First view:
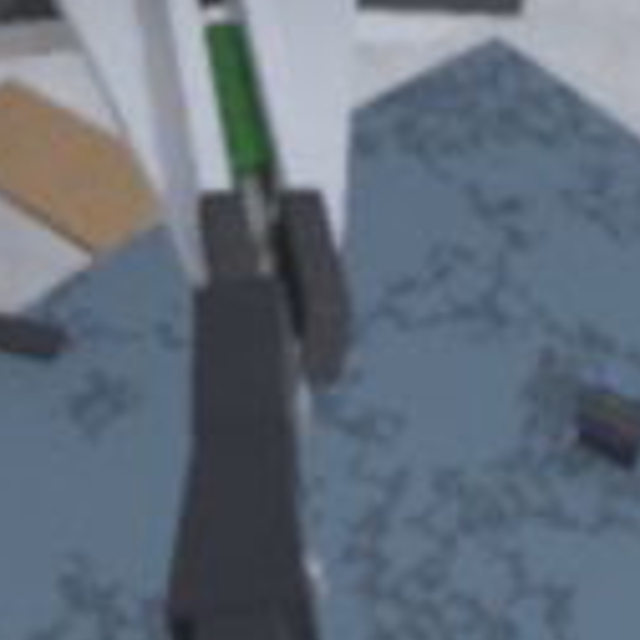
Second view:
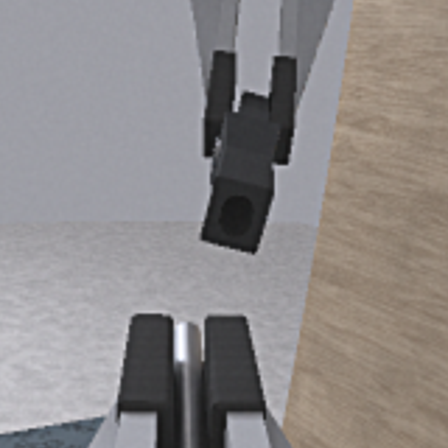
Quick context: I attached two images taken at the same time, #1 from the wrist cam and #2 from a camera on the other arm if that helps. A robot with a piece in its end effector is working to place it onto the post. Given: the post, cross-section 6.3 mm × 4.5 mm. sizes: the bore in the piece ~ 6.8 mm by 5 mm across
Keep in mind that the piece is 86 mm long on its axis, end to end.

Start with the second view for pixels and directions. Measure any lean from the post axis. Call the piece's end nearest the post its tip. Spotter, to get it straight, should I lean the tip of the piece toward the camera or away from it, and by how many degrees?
Toward the camera, 3°

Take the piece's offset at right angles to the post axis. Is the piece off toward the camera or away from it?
toward

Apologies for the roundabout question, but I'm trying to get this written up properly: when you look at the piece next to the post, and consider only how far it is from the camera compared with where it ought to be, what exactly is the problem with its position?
It's too close to the camera

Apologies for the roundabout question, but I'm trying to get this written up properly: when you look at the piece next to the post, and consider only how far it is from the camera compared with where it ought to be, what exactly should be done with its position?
Move it farther from the camera

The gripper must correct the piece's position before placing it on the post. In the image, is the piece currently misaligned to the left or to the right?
To the right

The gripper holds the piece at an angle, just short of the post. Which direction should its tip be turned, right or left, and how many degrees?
Right, 7 degrees

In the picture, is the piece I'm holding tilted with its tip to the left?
Yes
